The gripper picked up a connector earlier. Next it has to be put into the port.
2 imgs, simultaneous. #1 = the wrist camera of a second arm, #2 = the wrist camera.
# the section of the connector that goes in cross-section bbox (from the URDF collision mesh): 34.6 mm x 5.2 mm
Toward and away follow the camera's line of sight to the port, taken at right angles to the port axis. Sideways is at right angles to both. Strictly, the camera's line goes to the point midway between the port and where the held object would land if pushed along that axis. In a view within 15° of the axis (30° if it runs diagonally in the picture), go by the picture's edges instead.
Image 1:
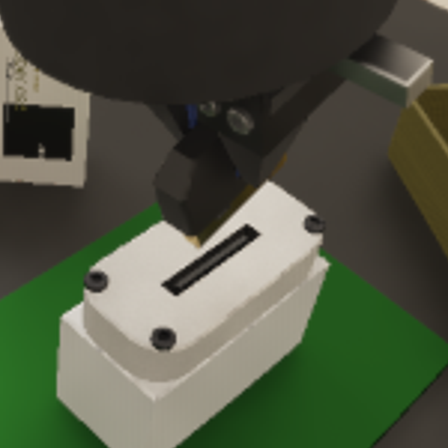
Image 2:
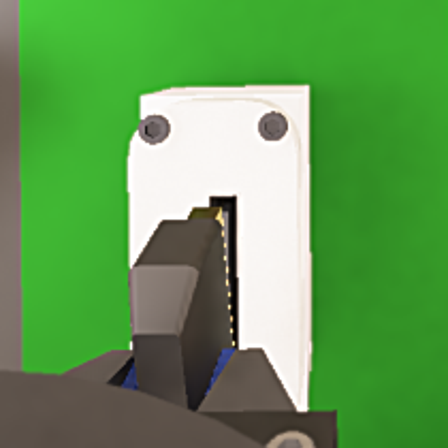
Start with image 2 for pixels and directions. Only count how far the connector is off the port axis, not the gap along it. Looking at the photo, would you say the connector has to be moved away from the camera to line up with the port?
Yes
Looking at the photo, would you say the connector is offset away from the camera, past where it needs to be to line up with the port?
No
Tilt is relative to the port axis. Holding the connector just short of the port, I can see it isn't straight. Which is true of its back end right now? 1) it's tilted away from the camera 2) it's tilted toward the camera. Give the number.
1
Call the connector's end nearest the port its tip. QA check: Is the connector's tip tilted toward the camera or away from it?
The tip is tilted 19° toward the camera.
